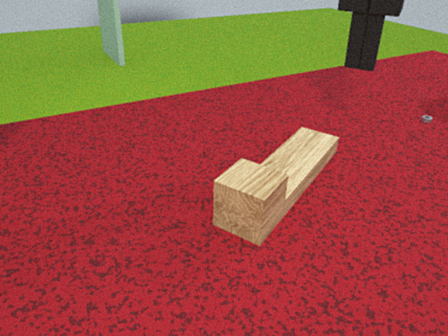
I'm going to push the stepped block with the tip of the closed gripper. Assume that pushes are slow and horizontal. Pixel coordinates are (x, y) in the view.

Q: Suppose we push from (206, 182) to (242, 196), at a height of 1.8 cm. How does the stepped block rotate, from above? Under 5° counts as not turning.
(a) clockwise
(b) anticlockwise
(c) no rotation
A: b
